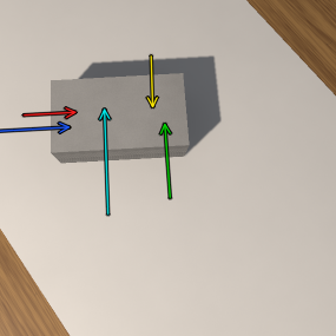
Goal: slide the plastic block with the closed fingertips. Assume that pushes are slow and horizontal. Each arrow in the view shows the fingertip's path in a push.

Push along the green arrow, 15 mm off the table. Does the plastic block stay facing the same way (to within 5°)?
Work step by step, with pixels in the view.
The push goes from (170, 197) to (164, 124).
In the view, it goes mostly up.
The center of mass is at (119, 119).
The push's line passes right of the center of mass.
Pushing up, right of the center of mass, turns it counterclockwise.
Answer: No
